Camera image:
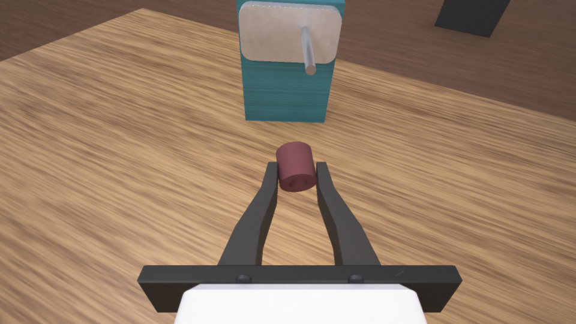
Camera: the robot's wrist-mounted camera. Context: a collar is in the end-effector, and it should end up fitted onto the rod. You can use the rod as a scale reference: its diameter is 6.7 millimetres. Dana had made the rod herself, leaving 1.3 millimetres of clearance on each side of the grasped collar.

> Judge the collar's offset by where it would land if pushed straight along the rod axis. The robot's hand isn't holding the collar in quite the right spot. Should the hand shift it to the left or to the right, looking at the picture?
It should shift it to the right.
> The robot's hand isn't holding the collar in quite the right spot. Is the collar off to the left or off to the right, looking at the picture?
It's off to the left.
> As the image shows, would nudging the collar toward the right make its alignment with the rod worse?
No
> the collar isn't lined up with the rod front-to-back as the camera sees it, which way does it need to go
forward, toward the camera
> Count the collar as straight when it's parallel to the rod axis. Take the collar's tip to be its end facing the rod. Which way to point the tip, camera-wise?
Away from the camera.
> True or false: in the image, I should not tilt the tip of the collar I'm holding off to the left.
True
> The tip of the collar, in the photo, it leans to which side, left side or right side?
left
